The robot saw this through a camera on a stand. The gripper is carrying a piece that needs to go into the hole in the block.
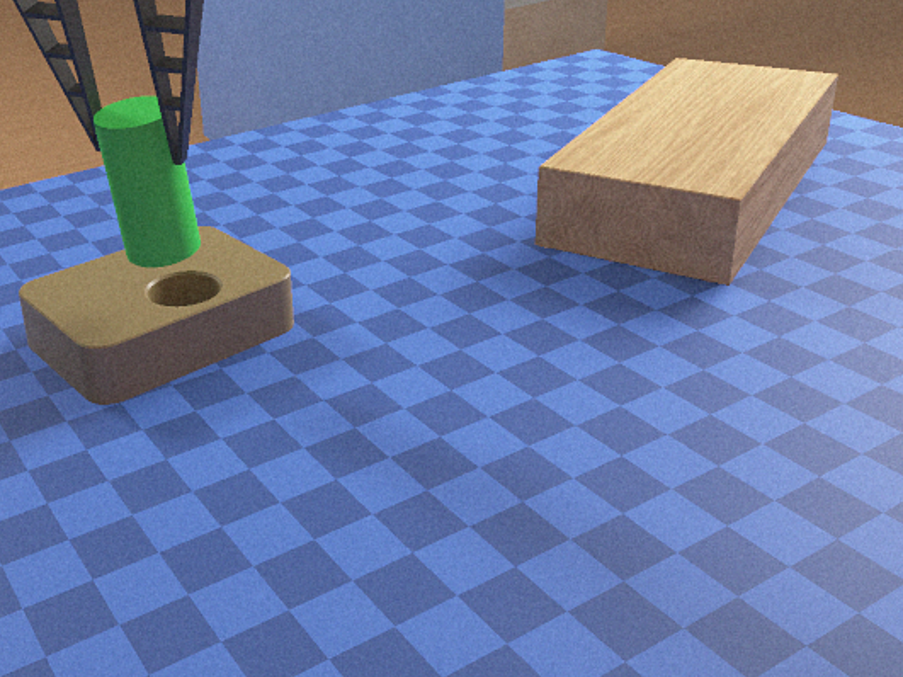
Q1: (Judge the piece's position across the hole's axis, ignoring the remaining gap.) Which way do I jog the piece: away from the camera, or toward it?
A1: away

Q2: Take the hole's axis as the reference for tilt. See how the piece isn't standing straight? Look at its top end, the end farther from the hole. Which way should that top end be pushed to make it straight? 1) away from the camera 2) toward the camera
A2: 1

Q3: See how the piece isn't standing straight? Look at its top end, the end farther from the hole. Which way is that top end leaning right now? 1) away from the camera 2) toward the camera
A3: 2

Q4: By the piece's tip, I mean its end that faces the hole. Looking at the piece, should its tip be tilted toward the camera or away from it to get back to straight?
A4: toward

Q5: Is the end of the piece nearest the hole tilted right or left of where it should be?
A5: right

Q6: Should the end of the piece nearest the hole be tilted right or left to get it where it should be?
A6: left

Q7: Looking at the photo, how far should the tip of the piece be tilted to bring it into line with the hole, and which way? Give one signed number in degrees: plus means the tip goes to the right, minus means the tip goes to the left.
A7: -5°

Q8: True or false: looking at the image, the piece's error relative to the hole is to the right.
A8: False
